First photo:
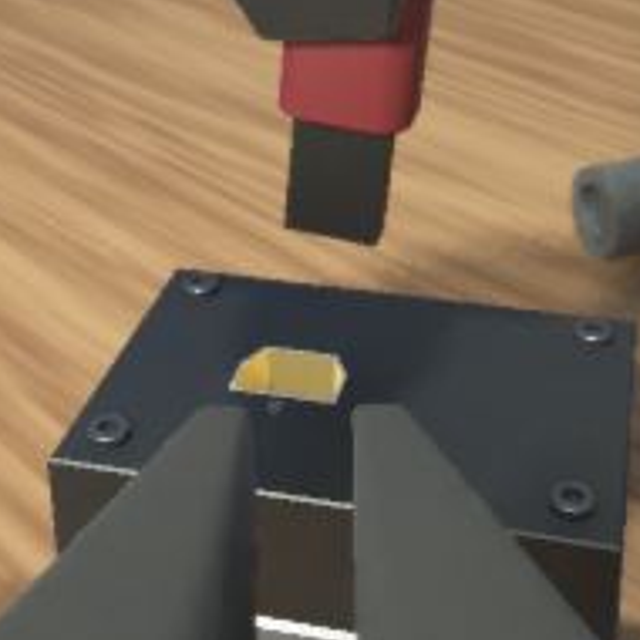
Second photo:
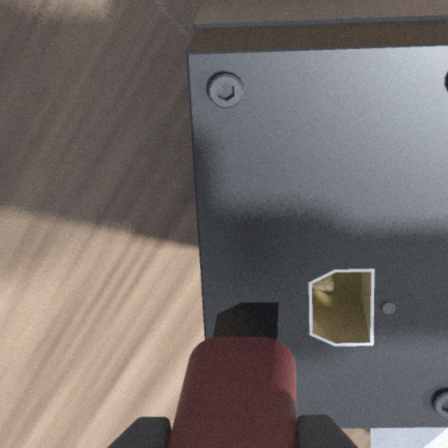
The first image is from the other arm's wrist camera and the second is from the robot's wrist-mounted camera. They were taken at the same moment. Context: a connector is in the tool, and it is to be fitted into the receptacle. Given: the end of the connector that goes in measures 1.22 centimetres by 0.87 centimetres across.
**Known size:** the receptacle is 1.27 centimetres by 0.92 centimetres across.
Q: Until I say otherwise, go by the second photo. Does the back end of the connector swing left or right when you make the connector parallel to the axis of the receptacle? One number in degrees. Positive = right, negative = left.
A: 0.7
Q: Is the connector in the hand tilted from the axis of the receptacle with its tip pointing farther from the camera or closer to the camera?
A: farther
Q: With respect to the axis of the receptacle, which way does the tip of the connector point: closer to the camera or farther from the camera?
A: farther
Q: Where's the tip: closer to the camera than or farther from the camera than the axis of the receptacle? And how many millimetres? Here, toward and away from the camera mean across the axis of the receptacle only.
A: 3.0 mm closer
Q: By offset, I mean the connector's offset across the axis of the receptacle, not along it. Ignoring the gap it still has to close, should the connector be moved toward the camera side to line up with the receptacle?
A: No
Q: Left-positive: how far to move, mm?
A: -14.1 mm
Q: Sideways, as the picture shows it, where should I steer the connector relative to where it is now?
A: Further right
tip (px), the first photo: (337,223)
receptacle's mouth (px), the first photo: (291,373)
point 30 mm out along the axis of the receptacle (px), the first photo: (286,157)
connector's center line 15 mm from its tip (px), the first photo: (348,119)
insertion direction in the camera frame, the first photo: [0.02, 0.93, 0.37]
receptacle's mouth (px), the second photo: (341,308)
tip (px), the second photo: (248,341)
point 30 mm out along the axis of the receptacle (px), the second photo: (358,422)
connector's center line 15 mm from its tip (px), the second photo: (243,391)
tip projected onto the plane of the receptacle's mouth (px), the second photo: (250,295)
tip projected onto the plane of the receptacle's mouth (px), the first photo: (338,316)
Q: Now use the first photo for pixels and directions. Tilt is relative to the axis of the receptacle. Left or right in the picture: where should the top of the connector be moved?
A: Left
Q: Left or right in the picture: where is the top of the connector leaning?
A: Right
